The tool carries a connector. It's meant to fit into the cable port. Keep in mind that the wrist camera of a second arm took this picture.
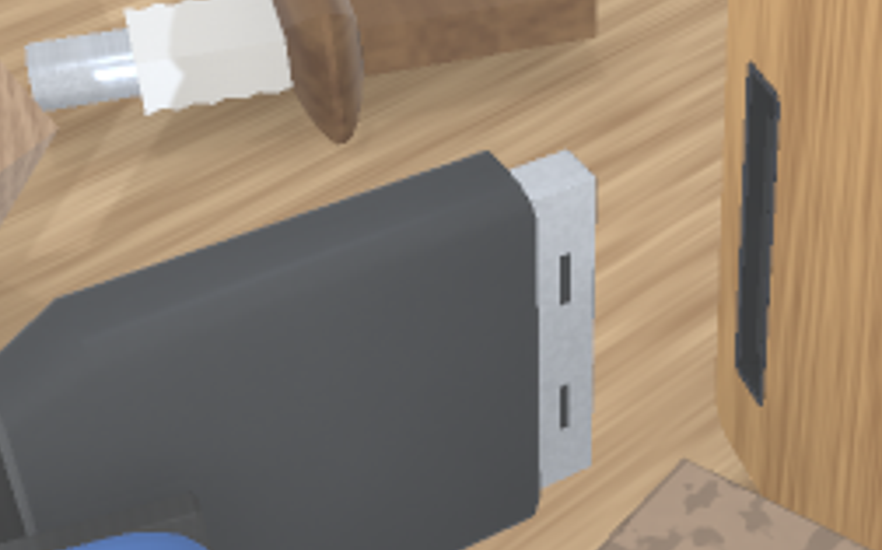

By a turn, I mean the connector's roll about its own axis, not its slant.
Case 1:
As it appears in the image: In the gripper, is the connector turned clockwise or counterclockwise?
clockwise

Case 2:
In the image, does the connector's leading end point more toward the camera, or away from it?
away
